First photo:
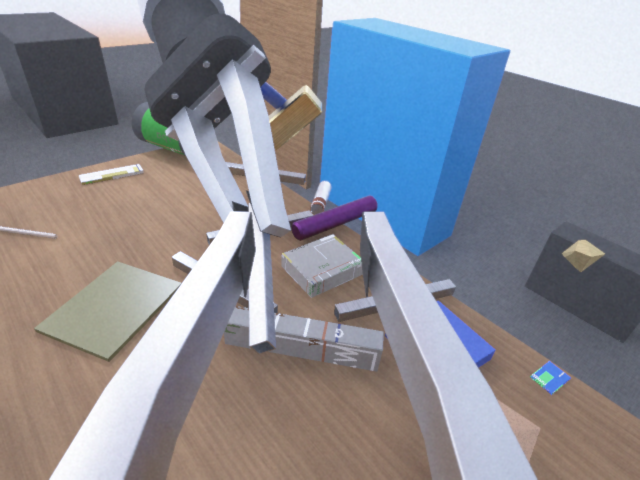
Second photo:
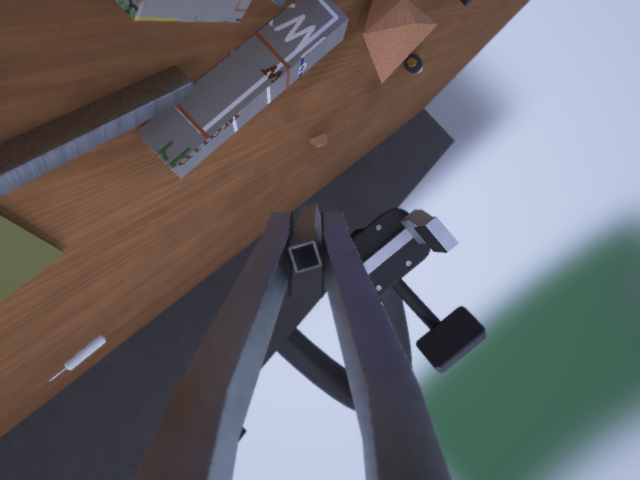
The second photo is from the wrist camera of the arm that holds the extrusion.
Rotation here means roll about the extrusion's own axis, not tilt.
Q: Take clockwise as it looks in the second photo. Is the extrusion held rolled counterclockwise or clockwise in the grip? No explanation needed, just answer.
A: Counterclockwise
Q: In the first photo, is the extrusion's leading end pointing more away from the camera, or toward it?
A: Toward
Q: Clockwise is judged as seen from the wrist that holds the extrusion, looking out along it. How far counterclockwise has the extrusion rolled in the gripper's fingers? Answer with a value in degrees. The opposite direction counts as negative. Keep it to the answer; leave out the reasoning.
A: 17
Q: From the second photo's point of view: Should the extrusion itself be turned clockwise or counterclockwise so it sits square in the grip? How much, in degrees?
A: 17° clockwise
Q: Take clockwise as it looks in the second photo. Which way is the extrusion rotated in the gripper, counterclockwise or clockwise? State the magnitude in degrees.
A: 17° counterclockwise
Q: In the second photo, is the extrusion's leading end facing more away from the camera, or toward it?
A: Away
